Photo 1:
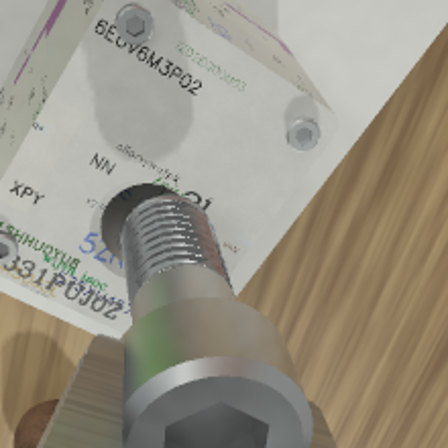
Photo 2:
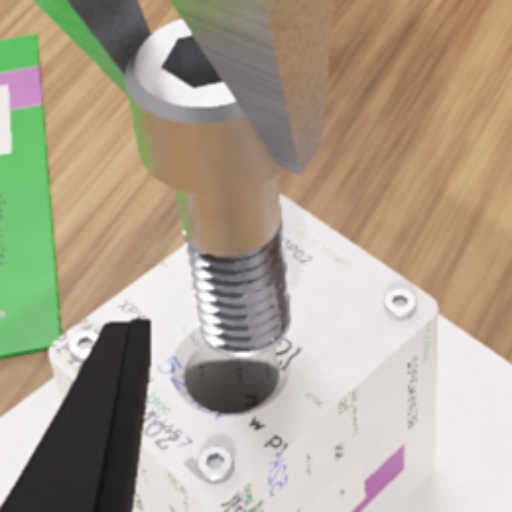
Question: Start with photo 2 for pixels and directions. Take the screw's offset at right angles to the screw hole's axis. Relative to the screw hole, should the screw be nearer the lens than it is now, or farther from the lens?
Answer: Nearer

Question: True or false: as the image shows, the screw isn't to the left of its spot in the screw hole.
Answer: True

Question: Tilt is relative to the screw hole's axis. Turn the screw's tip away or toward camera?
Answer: away
